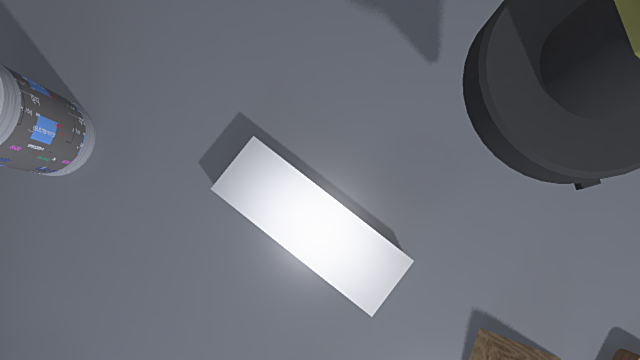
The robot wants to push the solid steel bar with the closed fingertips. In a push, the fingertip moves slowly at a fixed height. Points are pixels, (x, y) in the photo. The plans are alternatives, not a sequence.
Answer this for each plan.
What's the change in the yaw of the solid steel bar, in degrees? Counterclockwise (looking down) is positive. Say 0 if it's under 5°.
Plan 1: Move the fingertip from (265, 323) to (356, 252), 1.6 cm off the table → 26
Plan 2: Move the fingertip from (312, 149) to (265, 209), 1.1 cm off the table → 31
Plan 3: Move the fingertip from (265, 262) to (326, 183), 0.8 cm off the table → -42
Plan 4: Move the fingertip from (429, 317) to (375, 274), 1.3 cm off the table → 0
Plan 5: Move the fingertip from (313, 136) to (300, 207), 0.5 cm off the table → 19
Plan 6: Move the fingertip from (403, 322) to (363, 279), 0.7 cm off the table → 0
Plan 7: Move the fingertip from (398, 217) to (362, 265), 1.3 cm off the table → -21
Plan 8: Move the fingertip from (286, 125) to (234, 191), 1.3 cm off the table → 29
